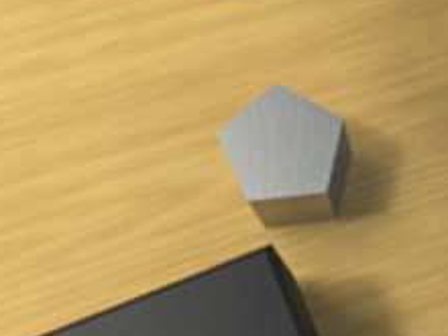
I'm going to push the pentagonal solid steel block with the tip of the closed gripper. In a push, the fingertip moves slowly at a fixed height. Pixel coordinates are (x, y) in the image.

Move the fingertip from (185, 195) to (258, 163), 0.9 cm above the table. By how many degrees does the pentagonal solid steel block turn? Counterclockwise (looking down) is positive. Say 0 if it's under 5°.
-6
